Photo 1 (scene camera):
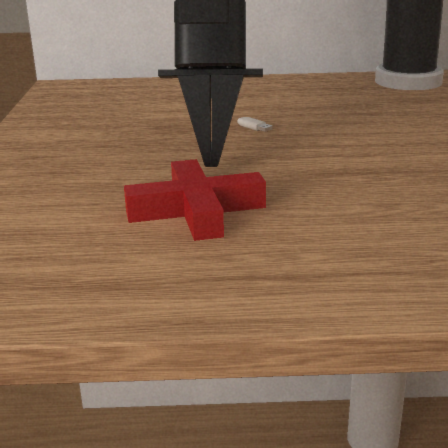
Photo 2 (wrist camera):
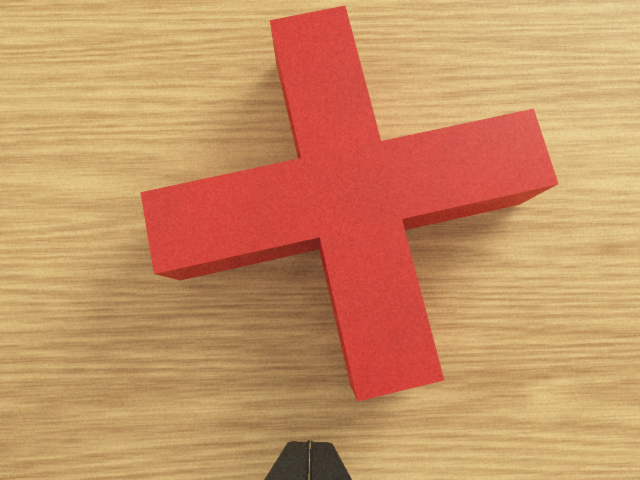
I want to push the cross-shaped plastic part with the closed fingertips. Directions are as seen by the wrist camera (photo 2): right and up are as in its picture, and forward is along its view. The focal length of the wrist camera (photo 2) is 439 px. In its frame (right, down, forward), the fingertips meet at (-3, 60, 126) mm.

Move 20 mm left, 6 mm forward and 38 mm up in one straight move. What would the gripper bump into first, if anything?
Nothing

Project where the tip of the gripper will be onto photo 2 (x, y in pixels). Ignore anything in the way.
(245, 313)

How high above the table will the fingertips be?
10 mm
